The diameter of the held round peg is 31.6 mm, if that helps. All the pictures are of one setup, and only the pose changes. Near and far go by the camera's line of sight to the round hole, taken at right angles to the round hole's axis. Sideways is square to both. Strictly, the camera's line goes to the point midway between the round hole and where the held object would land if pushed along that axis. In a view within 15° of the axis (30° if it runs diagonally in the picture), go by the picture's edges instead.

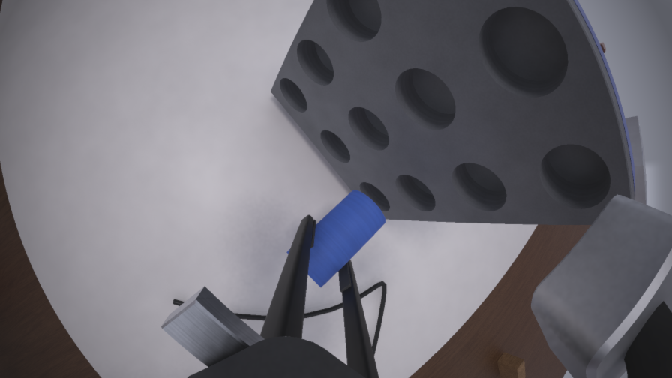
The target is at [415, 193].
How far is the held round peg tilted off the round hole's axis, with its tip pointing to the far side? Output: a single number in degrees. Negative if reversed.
-2
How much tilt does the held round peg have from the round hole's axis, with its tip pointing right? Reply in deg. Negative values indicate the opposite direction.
2
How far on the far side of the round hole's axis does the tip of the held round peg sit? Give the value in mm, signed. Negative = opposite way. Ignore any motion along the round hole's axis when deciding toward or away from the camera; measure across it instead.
8.3

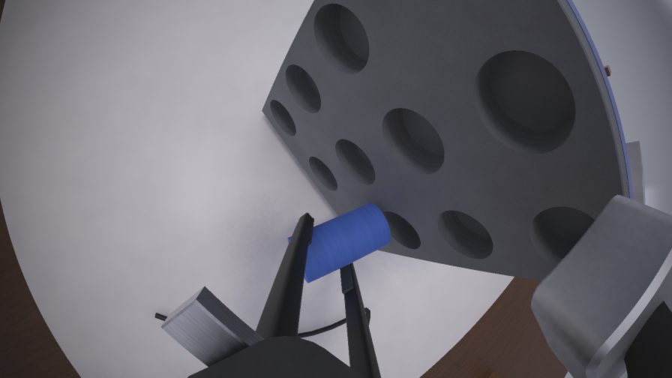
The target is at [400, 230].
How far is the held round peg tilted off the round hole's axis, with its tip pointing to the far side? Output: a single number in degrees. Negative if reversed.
3
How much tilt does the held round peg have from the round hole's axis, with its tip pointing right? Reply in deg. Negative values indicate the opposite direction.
17
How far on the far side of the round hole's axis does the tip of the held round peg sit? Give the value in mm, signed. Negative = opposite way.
8.1

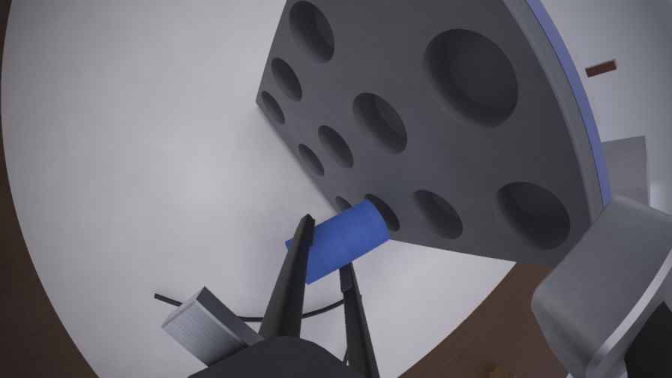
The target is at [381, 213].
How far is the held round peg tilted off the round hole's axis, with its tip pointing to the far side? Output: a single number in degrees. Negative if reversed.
-5
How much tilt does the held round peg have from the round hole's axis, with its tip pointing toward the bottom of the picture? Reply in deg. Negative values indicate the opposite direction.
14
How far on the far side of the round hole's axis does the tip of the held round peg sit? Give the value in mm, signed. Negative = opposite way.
-2.8

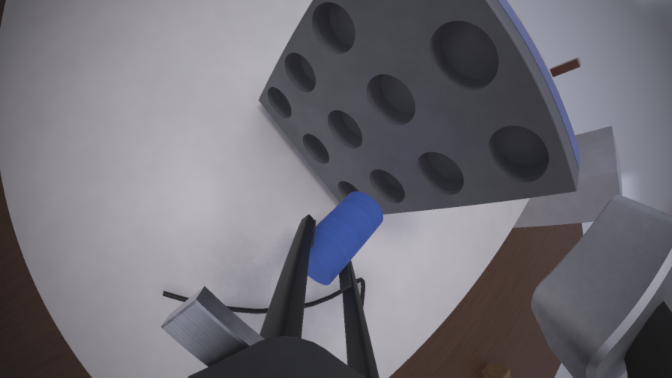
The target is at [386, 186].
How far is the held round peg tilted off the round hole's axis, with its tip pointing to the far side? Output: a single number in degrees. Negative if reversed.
10
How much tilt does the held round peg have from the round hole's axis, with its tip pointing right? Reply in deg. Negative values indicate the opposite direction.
0
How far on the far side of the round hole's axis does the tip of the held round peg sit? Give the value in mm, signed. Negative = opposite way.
-2.6

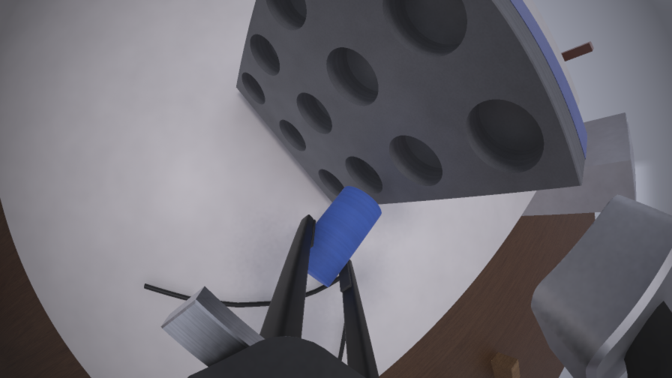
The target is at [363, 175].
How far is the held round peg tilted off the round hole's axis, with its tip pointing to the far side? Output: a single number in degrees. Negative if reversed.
-1
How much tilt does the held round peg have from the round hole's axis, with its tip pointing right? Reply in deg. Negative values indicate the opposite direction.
-6
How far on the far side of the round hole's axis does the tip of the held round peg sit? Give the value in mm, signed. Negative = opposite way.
2.3

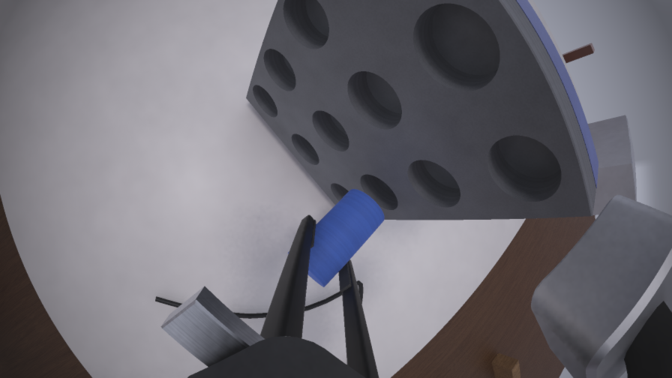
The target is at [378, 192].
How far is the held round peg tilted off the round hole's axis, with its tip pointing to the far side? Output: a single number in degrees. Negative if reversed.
0
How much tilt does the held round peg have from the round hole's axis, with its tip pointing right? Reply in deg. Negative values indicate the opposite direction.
0
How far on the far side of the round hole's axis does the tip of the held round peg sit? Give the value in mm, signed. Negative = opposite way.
0.0

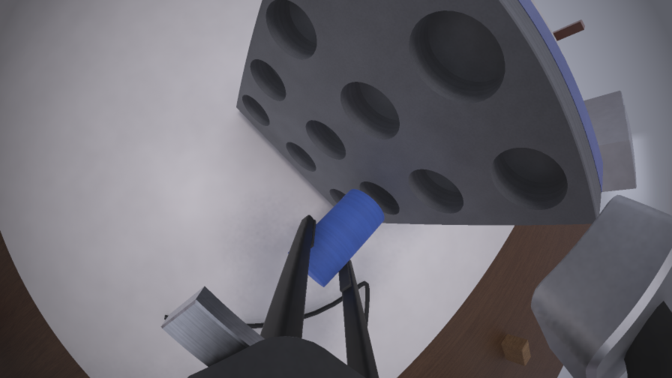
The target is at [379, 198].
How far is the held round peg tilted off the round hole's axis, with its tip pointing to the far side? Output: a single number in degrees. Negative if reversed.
2
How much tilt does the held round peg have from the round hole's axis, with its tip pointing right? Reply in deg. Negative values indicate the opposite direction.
4
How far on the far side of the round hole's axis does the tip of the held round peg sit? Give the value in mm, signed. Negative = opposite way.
1.3

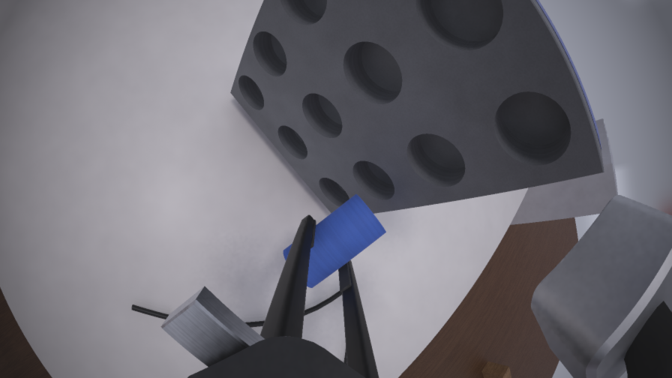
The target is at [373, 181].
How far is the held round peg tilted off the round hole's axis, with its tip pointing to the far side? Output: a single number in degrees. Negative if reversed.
-26
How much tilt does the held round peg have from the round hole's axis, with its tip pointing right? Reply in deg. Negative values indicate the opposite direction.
11
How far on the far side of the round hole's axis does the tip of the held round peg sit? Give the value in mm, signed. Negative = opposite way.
2.0
